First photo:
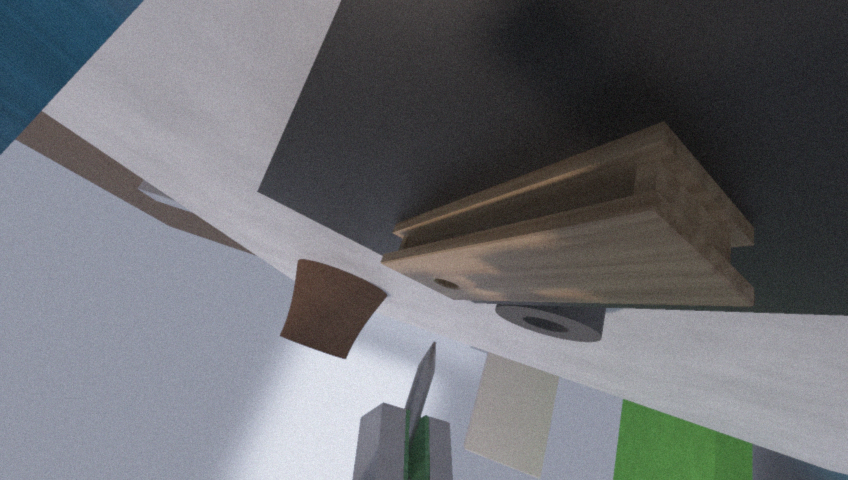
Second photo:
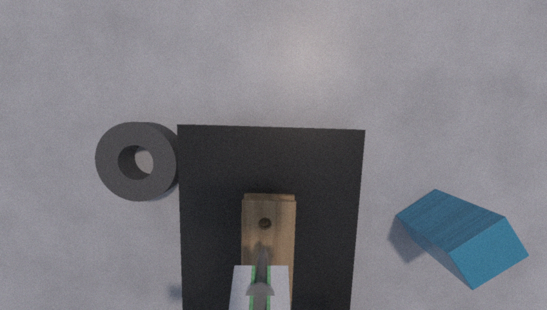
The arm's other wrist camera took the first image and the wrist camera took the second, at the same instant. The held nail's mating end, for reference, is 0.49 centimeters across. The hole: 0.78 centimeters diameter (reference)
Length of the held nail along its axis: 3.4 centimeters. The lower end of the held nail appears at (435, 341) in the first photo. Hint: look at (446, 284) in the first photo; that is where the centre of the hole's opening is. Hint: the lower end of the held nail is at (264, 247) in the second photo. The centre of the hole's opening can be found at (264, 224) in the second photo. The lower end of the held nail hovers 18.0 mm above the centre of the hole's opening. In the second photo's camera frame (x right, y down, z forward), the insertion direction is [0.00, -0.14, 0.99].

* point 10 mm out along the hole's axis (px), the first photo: (436, 314)
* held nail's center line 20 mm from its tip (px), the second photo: (262, 273)
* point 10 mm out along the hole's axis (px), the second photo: (264, 232)
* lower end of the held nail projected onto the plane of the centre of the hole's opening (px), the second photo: (265, 230)
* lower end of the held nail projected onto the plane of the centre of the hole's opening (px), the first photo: (453, 283)
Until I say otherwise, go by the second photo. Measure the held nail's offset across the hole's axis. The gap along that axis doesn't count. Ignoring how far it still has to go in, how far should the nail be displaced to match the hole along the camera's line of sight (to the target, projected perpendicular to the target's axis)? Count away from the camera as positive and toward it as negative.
-4.0 mm
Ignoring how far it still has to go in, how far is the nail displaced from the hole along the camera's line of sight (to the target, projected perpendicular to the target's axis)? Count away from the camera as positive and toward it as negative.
+4.0 mm
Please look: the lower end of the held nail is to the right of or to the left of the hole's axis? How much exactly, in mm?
right, 0.5 mm
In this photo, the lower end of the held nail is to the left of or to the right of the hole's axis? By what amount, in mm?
right, 0.5 mm
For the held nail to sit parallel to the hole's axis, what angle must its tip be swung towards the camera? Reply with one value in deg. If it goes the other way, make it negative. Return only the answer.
0
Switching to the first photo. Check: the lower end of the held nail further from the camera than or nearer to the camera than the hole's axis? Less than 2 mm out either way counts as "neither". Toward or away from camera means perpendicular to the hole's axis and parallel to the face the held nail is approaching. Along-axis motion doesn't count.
nearer
